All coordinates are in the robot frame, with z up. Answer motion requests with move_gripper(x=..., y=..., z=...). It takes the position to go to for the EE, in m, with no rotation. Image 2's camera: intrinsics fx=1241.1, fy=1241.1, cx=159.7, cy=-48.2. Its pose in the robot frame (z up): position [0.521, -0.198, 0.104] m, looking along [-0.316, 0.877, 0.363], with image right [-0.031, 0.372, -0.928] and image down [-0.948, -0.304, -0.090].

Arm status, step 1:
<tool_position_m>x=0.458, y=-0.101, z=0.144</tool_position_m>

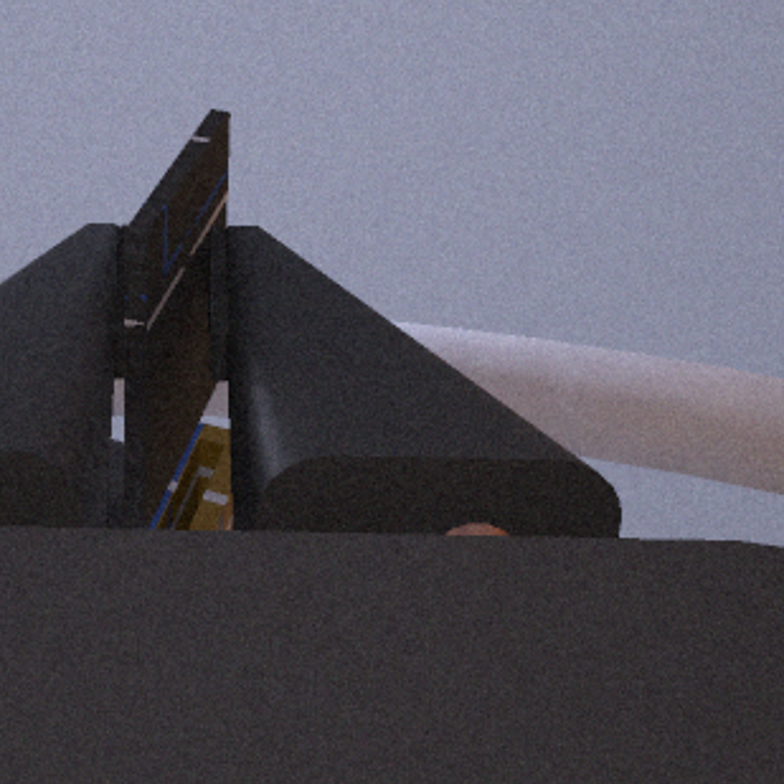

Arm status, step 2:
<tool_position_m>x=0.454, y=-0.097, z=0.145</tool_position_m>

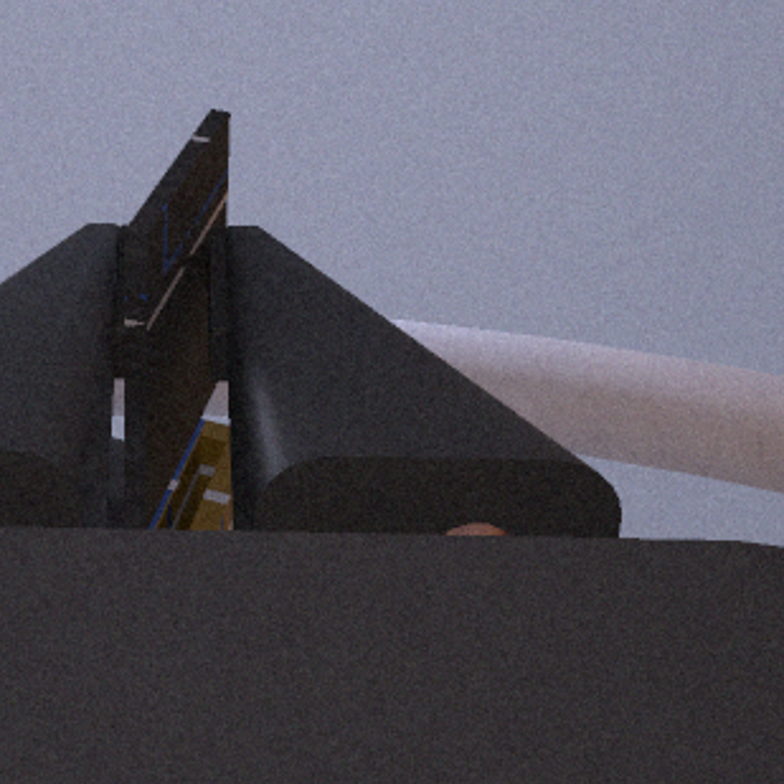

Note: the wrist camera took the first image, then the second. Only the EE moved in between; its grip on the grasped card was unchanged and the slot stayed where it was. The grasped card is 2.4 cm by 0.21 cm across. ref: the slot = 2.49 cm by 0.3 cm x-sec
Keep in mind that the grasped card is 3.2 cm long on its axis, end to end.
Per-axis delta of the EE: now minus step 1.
x=-0.004, y=0.004, z=0.001
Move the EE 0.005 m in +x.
move_gripper(x=0.459, y=-0.097, z=0.145)
